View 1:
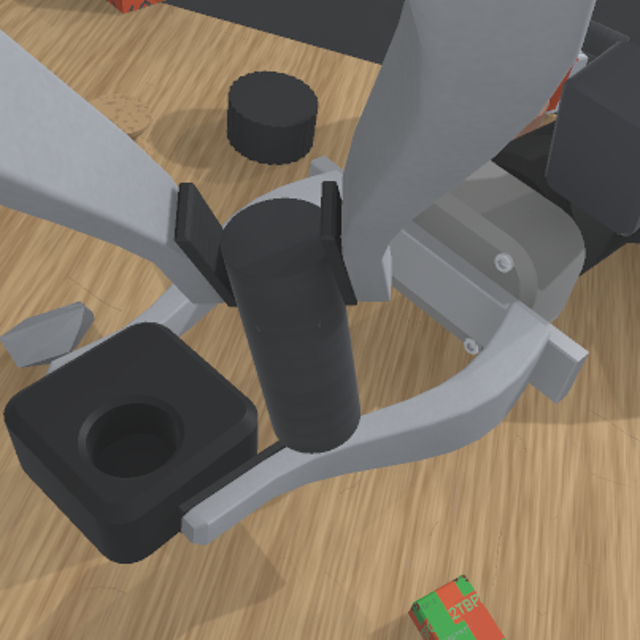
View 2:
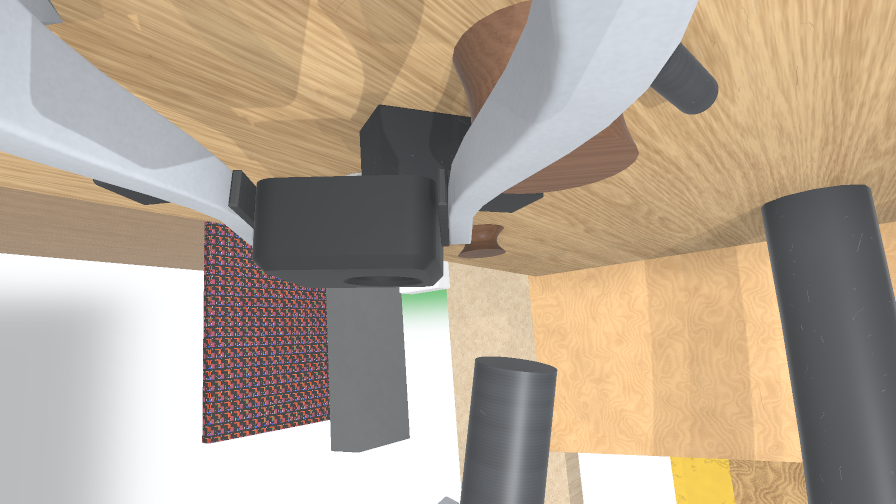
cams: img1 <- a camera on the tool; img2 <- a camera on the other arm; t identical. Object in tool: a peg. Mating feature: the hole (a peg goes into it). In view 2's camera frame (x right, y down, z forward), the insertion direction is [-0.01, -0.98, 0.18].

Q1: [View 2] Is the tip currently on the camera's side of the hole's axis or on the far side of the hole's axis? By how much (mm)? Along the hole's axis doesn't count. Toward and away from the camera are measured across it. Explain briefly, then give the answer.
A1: View 2: tip at (515, 364), hole at (383, 281)
View 1: tip at (316, 415), hole at (132, 435)
Let g be the gap along the axis, d the offset away from view 2's camera, and s the offset to the right in view 2
s ≈ 26.1 mm
In view 2 it looks 14.7 mm out along the axis: 0.99 g + 0.12 d - 0.01 s = 14.7
In view 1 it looks 28.6 mm across the axis (right is positive): -0.9 d + 0.43 s = 28.6
Solving: g = 17.5 mm, d = -19.3 mm
=> camera's side, 19.3 mm
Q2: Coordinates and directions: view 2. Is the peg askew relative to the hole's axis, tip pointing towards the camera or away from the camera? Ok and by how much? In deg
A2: towards, 8 degrees
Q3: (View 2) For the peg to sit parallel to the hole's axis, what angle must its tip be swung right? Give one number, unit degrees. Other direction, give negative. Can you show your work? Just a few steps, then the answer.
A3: Tip at (515, 364)
20 mm back along its center line: (504, 476)
If it were straight, that would be at (519, 481)
The difference has a component of 12.9 px left
At about 5.67 px/mm, that's 12.9 / 5.67 = 2.3 mm
Its tail end leans asin(2.3 / 20) = 7° that way, so its tip points right
=> -7
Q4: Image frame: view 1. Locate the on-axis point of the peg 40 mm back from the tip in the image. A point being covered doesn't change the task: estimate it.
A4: (279, 242)
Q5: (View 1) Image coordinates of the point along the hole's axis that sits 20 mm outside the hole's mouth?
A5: (120, 367)
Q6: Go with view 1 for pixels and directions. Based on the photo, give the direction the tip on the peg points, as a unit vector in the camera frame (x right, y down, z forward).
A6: [0.01, 0.65, 0.76]
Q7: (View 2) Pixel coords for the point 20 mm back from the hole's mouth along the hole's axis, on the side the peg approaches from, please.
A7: (382, 374)
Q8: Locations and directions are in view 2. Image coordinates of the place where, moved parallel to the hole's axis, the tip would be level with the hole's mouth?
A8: (513, 268)
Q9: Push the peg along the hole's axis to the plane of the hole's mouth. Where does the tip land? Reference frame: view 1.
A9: (310, 470)
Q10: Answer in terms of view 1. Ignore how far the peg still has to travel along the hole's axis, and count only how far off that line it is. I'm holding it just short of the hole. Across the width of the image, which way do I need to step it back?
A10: To the left.
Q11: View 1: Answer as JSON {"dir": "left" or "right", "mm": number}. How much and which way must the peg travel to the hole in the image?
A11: {"dir": "left", "mm": 30.7}
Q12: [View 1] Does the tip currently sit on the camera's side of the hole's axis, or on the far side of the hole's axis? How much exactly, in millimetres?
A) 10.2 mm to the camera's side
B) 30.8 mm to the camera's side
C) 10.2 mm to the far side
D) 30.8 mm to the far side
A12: A
